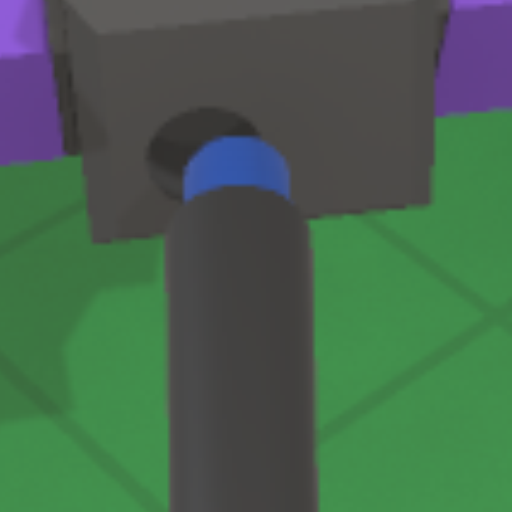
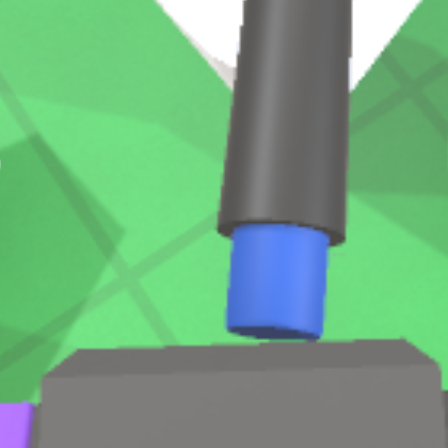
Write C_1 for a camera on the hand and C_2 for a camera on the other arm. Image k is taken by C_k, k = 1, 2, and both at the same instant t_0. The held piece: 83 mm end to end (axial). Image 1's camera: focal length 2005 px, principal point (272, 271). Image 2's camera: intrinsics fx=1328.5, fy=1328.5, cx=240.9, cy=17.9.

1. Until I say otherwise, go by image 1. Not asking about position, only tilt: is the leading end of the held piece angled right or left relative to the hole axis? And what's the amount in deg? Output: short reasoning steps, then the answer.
Leading end at (237, 177)
30 mm back along its center line: (242, 438)
If it were straight, that would be at (291, 435)
The difference has a component of 48.2 px left
At about 14.42 px/mm, that's 48.2 / 14.42 = 3.3 mm
Its rear end leans asin(3.3 / 30) = 6° that way, so its leading end points right
=> right, 6 deg
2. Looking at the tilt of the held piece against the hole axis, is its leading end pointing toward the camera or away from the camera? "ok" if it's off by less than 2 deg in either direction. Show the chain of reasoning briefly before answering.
If it were straight, the held piece would be seen about 37° from end-on
It's seen about 37° from end-on
Its rear end leans 37 - 37 = 0°
=> ok
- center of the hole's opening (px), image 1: (205, 157)
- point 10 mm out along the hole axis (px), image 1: (219, 233)
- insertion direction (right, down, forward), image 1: [-0.14, -0.63, 0.76]
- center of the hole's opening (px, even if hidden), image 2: (301, 363)
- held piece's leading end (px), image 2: (273, 334)
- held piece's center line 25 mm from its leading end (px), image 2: (293, 60)
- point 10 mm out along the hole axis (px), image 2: (296, 246)
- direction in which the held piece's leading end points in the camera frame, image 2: [-0.08, 0.93, -0.36]
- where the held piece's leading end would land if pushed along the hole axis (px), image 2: (274, 364)
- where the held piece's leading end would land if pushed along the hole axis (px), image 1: (233, 158)
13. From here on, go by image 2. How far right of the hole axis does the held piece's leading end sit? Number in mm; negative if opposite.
-2.3
